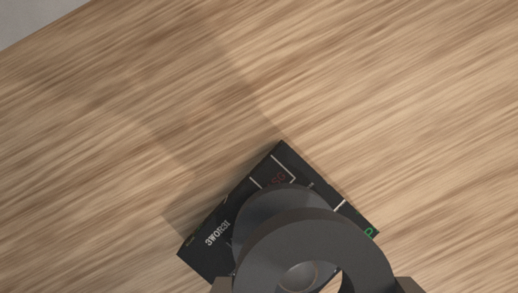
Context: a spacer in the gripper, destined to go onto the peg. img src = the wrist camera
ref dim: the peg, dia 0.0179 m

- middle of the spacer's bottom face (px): (306, 276)
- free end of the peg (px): (296, 274)
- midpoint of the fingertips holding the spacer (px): (311, 284)
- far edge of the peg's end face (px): (301, 291)
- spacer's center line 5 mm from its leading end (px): (309, 285)
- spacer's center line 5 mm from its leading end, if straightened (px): (309, 285)
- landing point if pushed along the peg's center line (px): (305, 273)
